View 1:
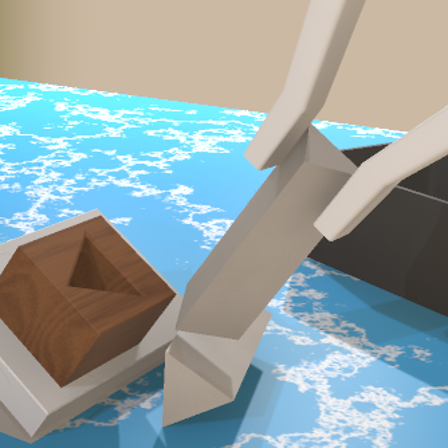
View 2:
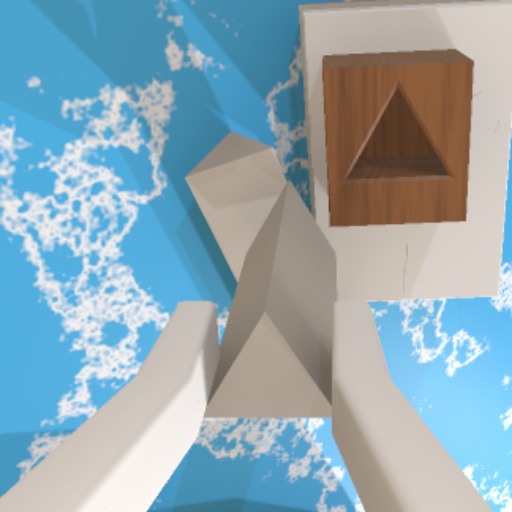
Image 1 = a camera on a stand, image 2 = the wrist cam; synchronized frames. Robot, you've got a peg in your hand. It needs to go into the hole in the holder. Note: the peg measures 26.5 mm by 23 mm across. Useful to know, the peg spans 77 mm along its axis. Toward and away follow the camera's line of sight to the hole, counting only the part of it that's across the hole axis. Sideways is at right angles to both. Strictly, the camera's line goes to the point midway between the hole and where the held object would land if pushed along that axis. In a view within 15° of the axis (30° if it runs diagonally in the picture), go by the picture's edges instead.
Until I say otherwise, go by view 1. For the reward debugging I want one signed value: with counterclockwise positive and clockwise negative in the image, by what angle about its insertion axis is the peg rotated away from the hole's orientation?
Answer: -3°
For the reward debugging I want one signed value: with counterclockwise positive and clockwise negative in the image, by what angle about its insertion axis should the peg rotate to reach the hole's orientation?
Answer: 3°
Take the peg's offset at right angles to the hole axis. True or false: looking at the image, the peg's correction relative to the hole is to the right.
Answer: False
